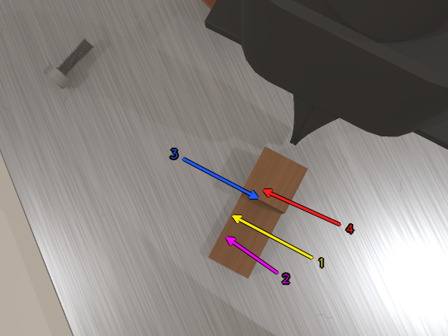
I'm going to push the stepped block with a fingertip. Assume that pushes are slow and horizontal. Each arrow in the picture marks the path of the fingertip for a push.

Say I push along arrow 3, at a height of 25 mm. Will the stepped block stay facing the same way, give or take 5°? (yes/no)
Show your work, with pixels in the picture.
The push goes from [183, 159] to [256, 197].
In the picture, it goes mostly right.
The center of mass is at [262, 202].
The push's line passes through the center of mass.
Pushing right, through the center of mass, slides it with almost no turn.
Answer: yes
